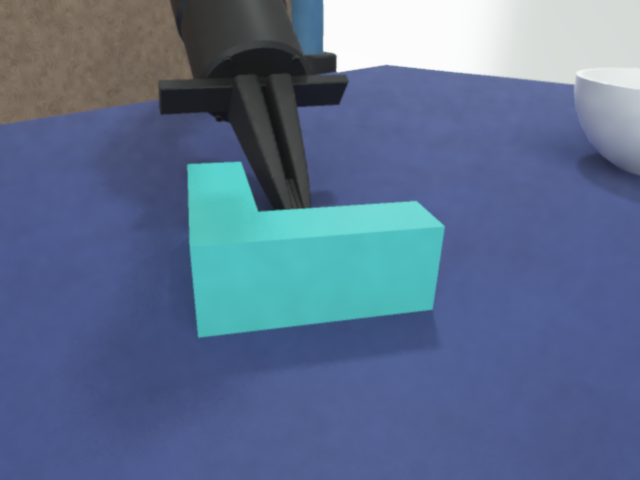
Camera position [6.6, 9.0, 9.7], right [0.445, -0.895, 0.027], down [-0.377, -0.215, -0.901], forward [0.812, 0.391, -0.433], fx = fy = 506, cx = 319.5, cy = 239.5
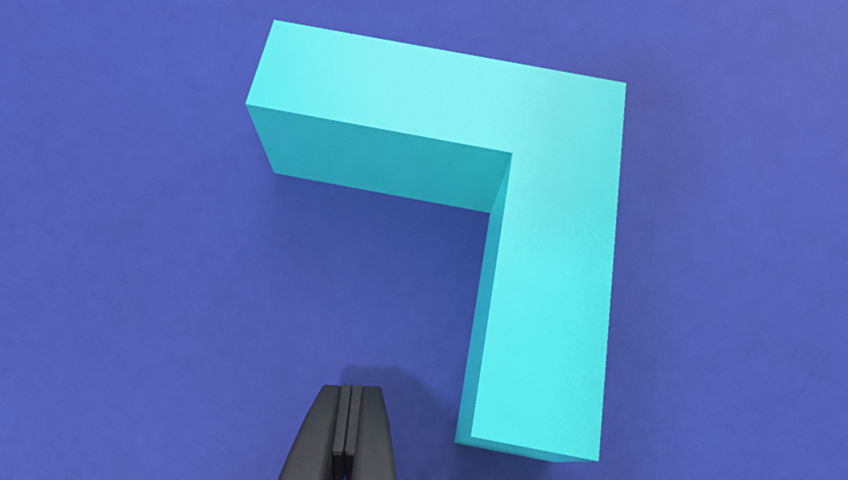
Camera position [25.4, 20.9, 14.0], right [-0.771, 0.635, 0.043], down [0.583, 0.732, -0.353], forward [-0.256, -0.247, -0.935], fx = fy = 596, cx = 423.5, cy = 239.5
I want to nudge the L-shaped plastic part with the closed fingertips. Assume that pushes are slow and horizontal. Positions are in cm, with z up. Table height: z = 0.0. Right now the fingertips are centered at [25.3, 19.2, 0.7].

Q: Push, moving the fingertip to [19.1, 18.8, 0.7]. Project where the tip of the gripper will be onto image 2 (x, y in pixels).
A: [543, 220]

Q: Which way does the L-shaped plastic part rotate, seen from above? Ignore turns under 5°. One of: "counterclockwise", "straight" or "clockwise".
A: counterclockwise
